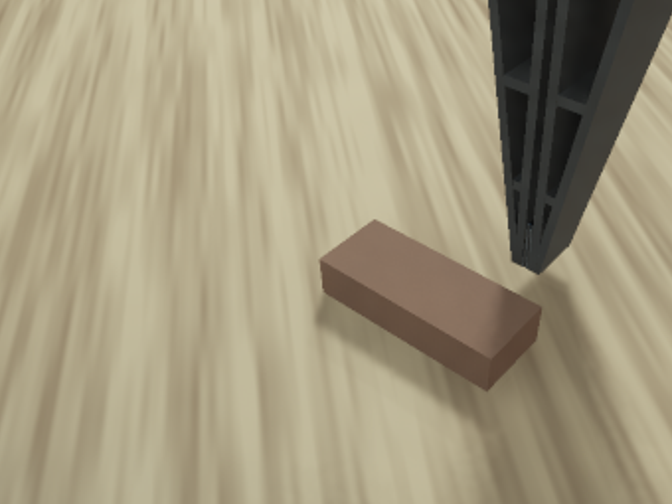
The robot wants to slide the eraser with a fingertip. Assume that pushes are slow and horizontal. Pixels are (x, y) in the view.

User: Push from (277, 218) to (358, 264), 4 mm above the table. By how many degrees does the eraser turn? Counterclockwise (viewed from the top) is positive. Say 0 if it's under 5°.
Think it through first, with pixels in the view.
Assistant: In the view, it goes mostly right.
The center of mass is at (426, 299). Projected to the push's height, it's at (426, 304).
The push's line passes through the center of mass.
Pushing right, through the center of mass, slides it with almost no turn.
Answer: 0
